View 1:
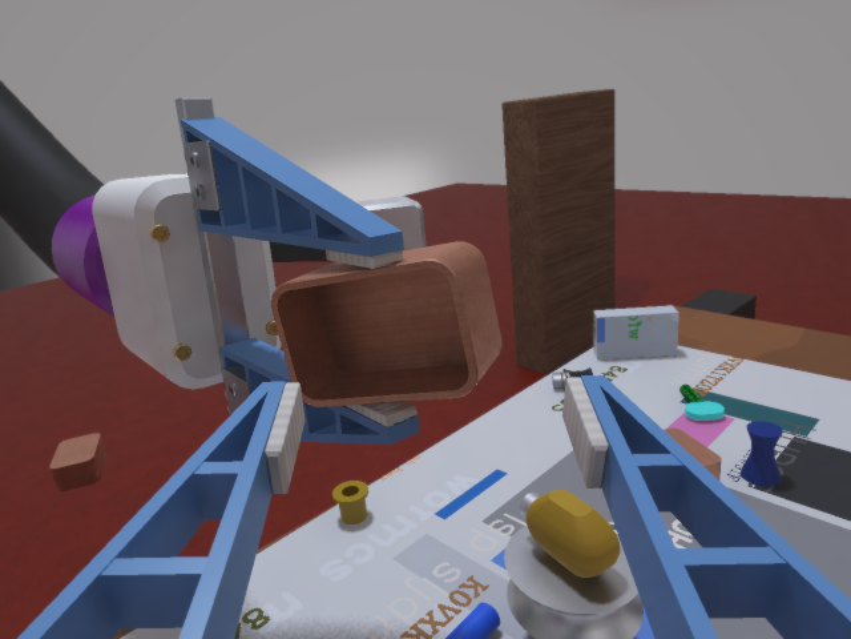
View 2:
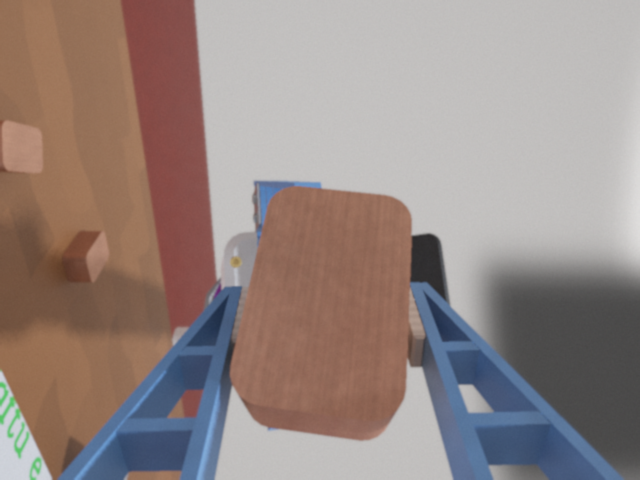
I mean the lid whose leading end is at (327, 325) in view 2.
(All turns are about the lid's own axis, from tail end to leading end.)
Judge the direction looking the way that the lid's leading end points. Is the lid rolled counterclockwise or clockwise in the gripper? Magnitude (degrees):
clockwise, 8.6°

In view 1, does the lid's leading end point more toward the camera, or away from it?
toward

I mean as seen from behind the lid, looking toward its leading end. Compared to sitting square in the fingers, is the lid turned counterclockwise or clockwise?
clockwise
